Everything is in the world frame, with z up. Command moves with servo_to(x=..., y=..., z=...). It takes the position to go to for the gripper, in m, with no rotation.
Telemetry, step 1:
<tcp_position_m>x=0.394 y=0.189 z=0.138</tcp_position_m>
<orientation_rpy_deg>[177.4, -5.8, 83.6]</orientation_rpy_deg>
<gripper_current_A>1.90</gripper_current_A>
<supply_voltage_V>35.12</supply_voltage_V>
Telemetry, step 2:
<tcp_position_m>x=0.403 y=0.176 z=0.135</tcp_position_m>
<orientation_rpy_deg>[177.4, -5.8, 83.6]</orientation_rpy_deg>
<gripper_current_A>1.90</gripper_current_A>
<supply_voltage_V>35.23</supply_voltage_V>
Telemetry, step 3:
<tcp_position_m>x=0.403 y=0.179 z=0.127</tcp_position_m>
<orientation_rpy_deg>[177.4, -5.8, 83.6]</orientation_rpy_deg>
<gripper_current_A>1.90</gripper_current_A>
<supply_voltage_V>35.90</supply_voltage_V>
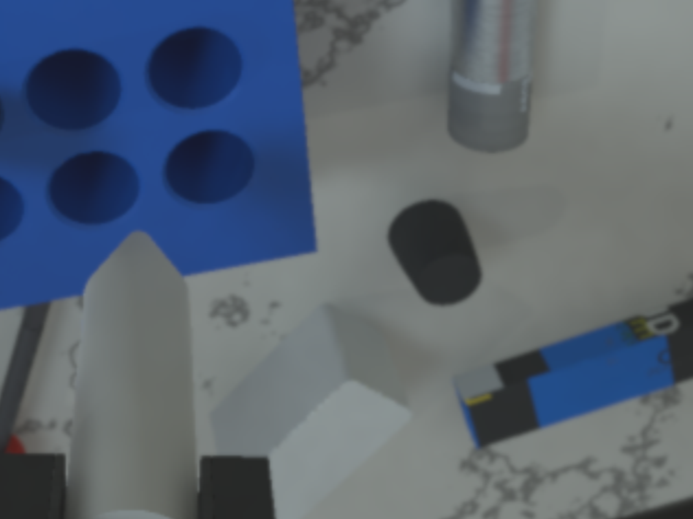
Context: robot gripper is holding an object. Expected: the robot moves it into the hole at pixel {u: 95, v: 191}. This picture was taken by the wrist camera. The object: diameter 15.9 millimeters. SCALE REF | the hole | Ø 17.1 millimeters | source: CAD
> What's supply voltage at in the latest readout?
35.90 V
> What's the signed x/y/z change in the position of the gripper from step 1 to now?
x=0.009 y=-0.010 z=-0.011
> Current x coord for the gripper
0.403 m
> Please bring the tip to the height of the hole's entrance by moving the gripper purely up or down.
servo_to(x=0.403, y=0.179, z=0.097)
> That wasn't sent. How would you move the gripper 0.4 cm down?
servo_to(x=0.403, y=0.179, z=0.123)
